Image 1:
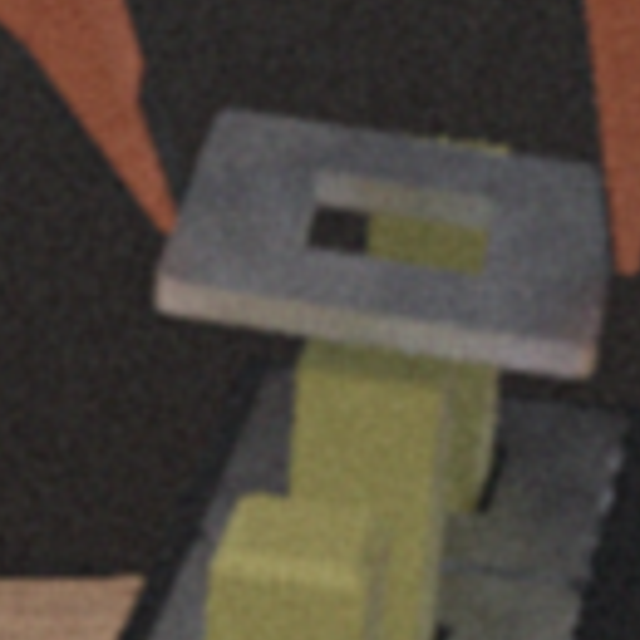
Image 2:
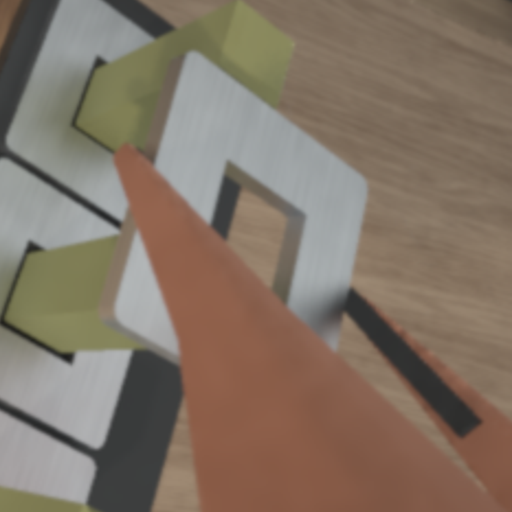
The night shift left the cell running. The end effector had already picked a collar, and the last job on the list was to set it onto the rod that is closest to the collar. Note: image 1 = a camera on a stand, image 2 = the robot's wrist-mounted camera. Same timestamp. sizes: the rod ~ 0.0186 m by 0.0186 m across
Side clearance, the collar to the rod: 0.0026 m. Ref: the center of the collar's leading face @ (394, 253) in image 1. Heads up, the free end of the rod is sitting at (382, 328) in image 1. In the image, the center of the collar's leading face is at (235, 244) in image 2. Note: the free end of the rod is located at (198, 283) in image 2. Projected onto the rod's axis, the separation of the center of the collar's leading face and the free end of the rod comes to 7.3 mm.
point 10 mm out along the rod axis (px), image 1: (388, 257)

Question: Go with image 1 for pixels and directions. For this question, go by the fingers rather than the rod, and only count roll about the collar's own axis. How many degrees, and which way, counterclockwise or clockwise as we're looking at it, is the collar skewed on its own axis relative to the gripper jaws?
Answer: 3 degrees counterclockwise

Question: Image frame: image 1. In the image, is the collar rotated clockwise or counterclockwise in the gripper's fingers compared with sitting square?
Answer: counterclockwise
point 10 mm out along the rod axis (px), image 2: (238, 278)

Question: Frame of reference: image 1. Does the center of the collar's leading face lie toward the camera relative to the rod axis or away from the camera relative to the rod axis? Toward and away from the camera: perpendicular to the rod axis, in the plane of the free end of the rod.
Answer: away

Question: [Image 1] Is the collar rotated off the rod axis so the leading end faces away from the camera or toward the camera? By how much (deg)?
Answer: 1 degree away

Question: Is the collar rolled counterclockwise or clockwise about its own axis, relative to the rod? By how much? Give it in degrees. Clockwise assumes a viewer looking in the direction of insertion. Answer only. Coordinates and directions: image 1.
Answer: 3 degrees counterclockwise

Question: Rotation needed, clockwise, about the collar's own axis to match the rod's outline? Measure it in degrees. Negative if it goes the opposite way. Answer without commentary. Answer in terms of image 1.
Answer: 3
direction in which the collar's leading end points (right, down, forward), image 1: [-0.09, 0.80, 0.59]

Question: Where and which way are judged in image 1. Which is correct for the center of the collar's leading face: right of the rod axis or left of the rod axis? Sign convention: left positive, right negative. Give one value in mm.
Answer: -0.7
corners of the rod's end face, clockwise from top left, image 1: (337, 298), (446, 313), (429, 358), (318, 344)
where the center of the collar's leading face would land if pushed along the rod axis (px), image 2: (206, 249)

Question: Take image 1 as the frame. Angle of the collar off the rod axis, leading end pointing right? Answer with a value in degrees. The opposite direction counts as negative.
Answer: -3

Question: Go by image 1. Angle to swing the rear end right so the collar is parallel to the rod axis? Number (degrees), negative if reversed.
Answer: -3
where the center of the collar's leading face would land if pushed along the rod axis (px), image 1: (390, 304)
